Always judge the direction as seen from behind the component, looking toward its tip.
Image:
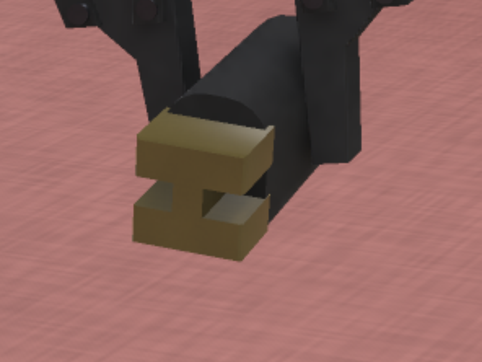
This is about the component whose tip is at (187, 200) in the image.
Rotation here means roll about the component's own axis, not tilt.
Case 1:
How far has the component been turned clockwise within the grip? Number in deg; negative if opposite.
-12
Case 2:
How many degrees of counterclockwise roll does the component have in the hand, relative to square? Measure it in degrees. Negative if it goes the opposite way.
12
